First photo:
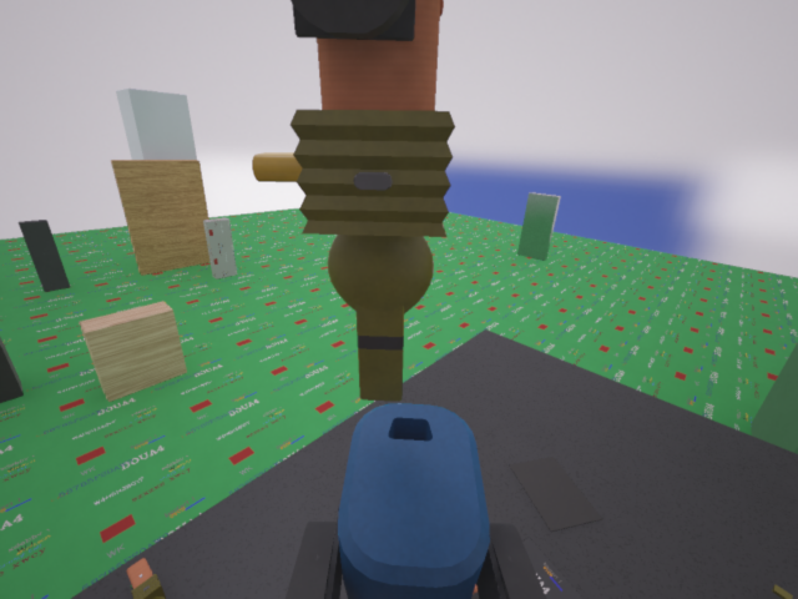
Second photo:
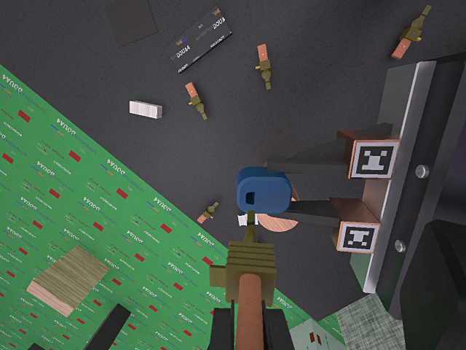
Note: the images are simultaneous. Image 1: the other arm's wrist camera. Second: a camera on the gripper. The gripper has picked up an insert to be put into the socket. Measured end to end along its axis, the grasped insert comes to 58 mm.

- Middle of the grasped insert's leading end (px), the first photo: (381,393)
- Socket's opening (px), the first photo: (410,428)
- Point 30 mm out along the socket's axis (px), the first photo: (423,261)
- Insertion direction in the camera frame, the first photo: [-0.03, 0.85, 0.52]
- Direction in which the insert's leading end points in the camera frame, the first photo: [-0.01, 0.90, 0.44]
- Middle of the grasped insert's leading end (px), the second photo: (250,215)
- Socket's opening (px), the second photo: (250,198)
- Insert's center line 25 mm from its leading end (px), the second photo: (250,256)
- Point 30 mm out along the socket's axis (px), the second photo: (256,238)
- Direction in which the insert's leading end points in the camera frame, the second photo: [0.10, -0.38, 0.92]
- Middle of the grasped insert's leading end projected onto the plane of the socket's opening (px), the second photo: (249,206)
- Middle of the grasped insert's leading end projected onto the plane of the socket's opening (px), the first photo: (381,426)
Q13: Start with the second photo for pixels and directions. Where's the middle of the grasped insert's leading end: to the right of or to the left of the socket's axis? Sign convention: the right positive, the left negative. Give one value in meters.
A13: -0.0009
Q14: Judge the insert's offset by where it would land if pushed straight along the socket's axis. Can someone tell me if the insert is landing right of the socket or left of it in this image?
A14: It's landing left of it.
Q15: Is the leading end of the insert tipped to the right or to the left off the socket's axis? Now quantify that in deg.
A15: 5° right
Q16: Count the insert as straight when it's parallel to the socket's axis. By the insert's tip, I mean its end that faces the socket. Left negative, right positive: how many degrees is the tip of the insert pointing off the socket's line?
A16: 5°
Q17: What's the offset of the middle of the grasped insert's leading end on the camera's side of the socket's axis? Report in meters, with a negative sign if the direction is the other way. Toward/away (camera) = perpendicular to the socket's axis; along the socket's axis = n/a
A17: -0.0047
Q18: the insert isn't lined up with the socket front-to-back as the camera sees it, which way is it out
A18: back, away from the camera
